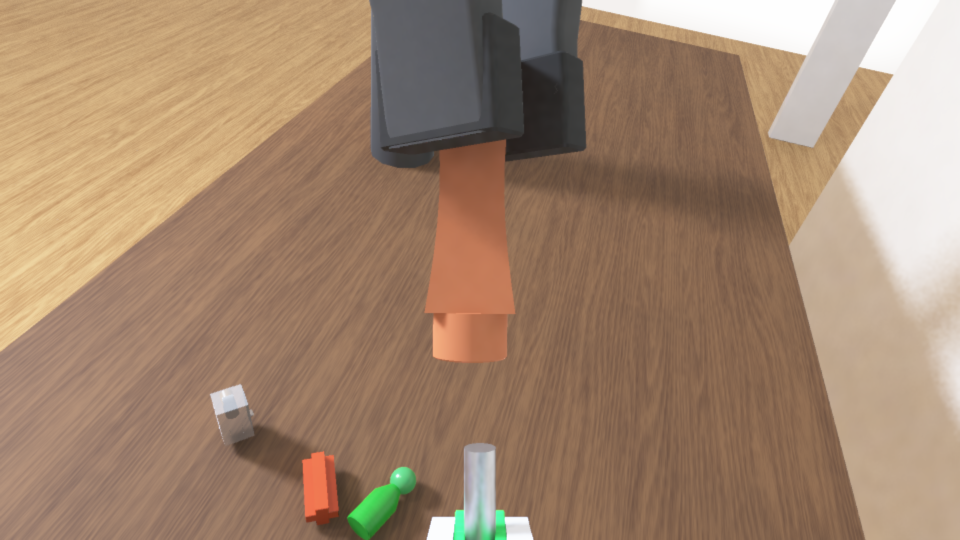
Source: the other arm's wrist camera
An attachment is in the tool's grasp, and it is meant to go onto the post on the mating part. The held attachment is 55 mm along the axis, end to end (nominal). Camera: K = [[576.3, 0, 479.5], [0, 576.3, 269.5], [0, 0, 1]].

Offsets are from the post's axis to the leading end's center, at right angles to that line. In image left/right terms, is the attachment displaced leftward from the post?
Yes
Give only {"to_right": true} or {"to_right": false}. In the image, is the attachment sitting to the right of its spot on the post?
{"to_right": false}
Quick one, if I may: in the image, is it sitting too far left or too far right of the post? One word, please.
left
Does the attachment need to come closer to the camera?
Yes.
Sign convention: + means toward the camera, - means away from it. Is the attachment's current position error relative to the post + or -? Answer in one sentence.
The error is -.
